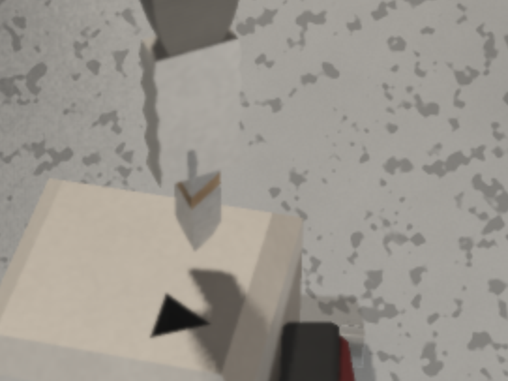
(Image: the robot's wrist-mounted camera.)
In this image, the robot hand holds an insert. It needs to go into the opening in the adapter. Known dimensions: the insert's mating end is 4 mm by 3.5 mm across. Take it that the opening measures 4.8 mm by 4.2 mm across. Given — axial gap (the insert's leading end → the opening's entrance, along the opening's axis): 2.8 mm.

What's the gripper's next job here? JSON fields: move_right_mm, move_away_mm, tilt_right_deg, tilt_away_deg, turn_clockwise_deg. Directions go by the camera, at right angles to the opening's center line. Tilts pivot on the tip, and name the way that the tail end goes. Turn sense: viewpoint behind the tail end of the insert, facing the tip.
{"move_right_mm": -2.1, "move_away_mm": -6.5, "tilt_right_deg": 0, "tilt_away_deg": 0, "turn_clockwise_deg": 37}
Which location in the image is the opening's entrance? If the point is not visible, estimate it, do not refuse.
(175, 318)
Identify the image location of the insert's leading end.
(197, 240)
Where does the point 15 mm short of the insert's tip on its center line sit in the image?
(192, 108)
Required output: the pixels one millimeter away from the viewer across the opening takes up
8.7
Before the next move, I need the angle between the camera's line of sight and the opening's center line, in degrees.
42
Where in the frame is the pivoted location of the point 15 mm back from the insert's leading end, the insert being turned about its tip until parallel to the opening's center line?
(192, 108)
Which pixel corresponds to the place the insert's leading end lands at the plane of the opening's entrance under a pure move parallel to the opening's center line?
(198, 262)
